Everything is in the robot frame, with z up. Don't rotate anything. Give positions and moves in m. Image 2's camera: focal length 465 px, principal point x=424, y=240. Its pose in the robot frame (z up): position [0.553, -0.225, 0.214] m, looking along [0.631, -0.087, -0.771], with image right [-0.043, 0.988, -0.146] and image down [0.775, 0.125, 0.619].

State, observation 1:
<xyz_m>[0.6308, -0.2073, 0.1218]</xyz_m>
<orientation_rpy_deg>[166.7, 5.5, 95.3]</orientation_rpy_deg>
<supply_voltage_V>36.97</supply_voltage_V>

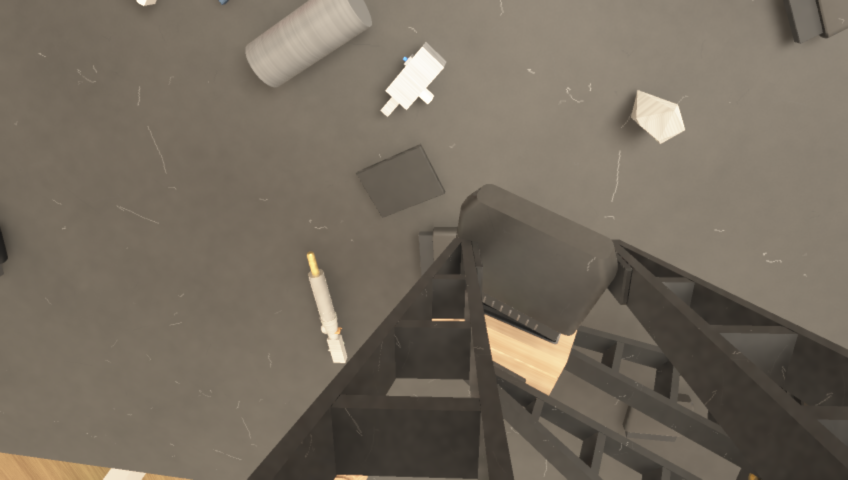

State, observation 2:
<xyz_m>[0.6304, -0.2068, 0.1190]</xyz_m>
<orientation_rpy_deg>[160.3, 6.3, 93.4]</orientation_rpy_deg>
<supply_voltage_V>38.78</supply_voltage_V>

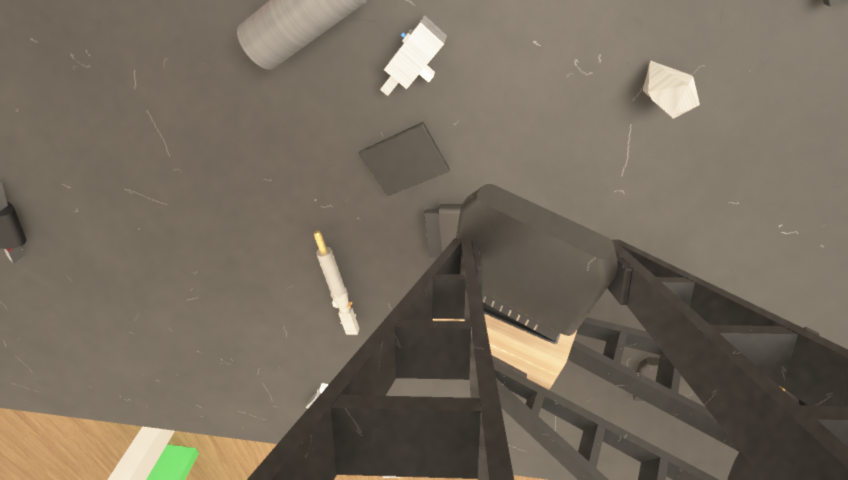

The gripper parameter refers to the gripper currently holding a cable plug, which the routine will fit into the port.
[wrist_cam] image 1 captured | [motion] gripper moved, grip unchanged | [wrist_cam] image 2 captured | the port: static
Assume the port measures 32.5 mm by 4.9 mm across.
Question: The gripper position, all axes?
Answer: [0.6304, -0.2068, 0.1190]

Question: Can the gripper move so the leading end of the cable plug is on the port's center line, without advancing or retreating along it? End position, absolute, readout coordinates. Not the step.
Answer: [0.6304, -0.2069, 0.1190]

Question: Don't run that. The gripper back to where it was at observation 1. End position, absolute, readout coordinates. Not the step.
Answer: [0.6308, -0.2073, 0.1218]

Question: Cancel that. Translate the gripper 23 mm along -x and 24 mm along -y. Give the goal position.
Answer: [0.6074, -0.2308, 0.1190]
